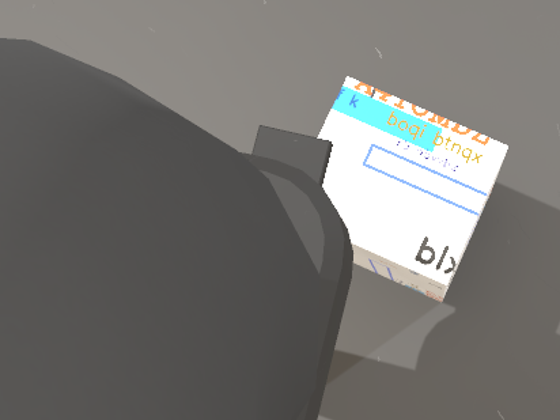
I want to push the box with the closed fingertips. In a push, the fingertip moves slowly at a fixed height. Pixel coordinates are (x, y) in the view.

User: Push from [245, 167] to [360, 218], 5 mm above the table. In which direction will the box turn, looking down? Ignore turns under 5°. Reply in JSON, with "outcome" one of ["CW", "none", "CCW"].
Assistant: {"outcome": "CCW"}

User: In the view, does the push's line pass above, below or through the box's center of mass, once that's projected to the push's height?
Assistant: Below it

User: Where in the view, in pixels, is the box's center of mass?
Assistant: [399, 200]

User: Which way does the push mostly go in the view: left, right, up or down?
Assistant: right
